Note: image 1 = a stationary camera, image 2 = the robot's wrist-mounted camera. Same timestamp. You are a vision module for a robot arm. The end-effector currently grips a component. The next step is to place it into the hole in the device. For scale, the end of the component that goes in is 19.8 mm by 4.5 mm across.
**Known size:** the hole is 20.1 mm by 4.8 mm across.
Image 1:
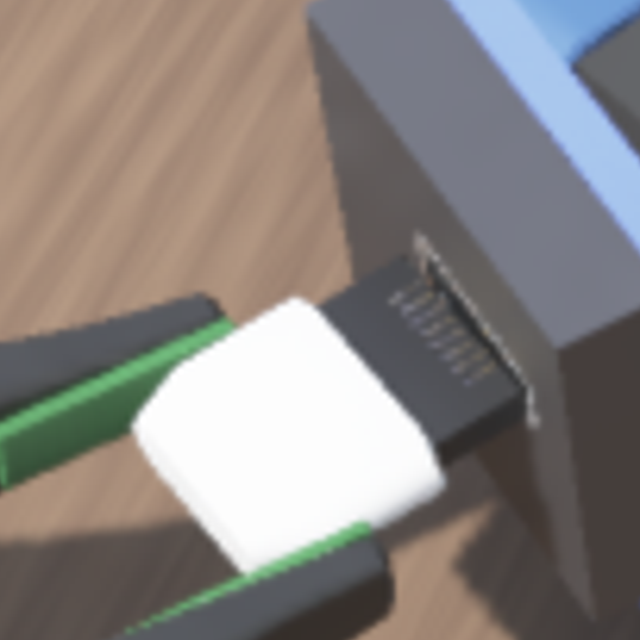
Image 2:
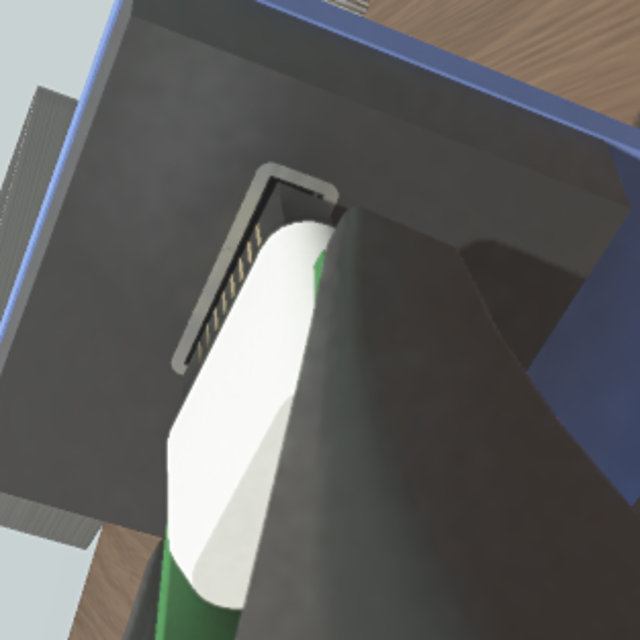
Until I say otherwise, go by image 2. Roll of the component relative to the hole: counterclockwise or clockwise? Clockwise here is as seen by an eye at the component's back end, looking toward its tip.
clockwise
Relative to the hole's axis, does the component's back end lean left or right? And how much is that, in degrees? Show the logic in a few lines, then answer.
Tip at (252, 291)
20 mm back along its center line: (267, 423)
If it were straight, that would be at (254, 442)
The difference has a component of 13.7 px right
At about 13.69 px/mm, that's 13.7 / 13.69 = 1.0 mm
Its back end leans asin(1.0 / 20) = 3° that way, so its tip points left
Final answer: 3 degrees right
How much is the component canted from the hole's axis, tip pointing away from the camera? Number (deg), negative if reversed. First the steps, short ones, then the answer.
Tip at (252, 291)
20 mm back along its center line: (267, 423)
If it were straight, that would be at (254, 442)
The difference has a component of 17.9 px towards the camera
At about 10.69 px/mm, that's 17.9 / 10.69 = 1.7 mm
Its back end leans asin(1.7 / 20) = 5° that way, so its tip points away from the camera
Final answer: 5
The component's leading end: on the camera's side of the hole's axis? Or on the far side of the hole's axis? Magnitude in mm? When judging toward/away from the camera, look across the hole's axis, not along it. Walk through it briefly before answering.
Image 2: tip at (252, 291), hole at (251, 283)
Image 1: tip at (465, 334), hole at (476, 329)
Let g be the gap along the axis, d the offset away from image 2's camera, and s the offset to the right in image 2
s ≈ 0.1 mm
In image 2 it looks 0.7 mm out along the axis: 0.54 g + 0.84 d = 0.7
In image 1 it looks 1.1 mm out along the axis: 0.97 g + 0.19 d + 0.12 s = 1.1
Solving: g = 1.1 mm, d = 0.1 mm
Final answer: 0.1 mm to the far side
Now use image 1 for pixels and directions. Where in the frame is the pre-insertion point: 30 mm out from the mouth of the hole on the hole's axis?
(185, 471)
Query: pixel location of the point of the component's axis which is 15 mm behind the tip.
(329, 416)
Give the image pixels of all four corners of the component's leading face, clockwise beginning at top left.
(403, 253), (524, 389), (527, 417), (407, 280)
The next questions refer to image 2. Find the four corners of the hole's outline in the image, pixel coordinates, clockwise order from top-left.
(270, 174), (325, 194), (234, 380), (183, 364)
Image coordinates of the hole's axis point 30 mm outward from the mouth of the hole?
(253, 522)
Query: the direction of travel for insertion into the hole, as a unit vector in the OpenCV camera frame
[-0.03, -0.66, 0.75]
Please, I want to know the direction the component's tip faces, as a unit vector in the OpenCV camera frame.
[-0.08, -0.59, 0.80]
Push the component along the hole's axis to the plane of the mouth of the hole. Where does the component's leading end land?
(252, 284)
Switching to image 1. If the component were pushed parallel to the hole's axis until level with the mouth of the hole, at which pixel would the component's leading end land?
(475, 329)
